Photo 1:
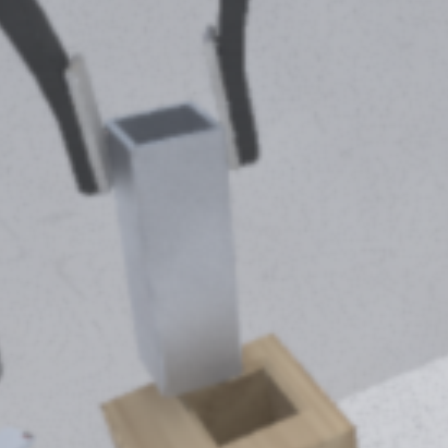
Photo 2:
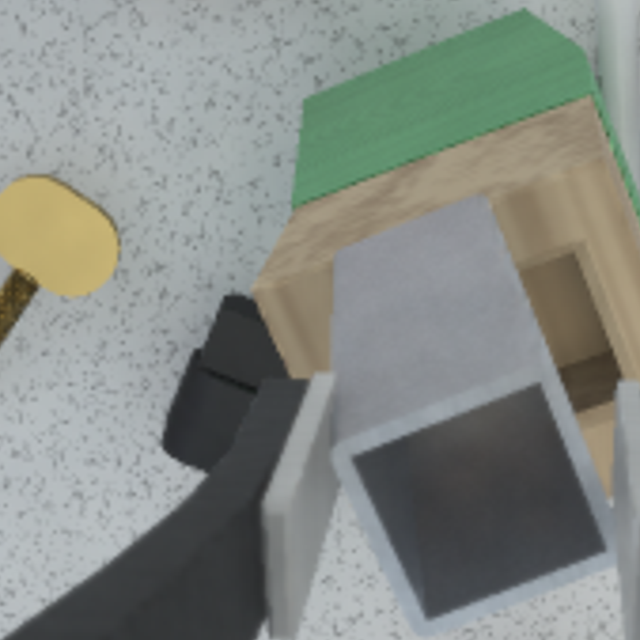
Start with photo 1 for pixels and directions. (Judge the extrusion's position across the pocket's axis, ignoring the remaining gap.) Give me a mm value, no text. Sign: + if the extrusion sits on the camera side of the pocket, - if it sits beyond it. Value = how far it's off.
-11.2
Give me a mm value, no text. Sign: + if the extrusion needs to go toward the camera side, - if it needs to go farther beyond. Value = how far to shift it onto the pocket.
11.2
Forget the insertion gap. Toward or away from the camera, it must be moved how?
Toward the camera
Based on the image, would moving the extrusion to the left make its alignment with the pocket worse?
Yes
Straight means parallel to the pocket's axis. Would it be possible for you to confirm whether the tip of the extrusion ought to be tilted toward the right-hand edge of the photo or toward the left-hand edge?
It ought to be tilted toward the right-hand edge.
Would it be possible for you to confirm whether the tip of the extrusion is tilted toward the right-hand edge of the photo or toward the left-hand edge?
It is tilted toward the left-hand edge.
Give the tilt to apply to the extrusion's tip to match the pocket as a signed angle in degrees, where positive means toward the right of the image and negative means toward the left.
+7°
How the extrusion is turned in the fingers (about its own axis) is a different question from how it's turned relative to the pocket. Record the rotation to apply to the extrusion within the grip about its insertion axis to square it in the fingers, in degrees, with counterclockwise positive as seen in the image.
-22°
